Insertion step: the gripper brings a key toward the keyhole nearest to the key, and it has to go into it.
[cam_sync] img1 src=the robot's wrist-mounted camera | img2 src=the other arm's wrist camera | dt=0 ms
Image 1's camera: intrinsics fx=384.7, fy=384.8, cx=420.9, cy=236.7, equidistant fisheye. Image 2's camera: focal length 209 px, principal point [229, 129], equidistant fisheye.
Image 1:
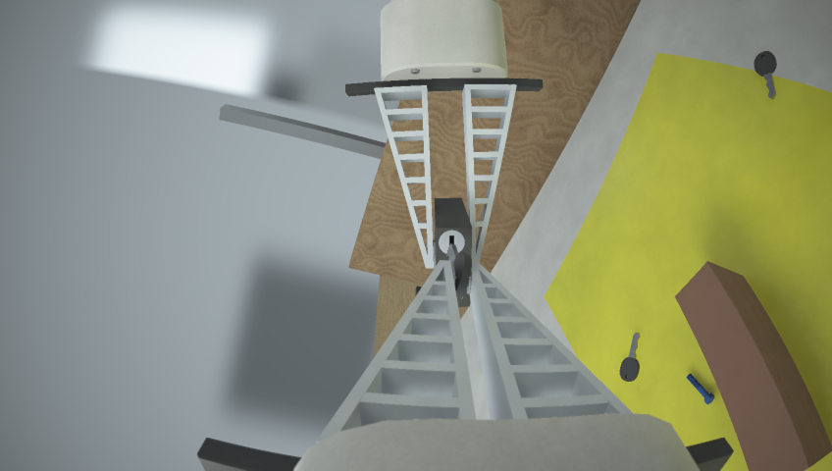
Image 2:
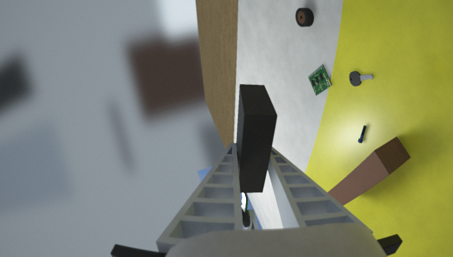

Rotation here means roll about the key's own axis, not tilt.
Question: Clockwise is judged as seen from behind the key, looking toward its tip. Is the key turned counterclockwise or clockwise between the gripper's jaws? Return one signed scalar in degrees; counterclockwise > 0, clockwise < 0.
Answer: -14.2
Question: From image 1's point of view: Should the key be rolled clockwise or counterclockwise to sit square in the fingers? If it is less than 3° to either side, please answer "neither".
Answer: Counterclockwise
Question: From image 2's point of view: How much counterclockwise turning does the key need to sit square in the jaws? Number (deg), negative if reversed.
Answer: -14.2
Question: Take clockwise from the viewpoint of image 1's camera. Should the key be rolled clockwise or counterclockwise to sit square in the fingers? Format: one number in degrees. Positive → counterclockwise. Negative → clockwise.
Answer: 14.2
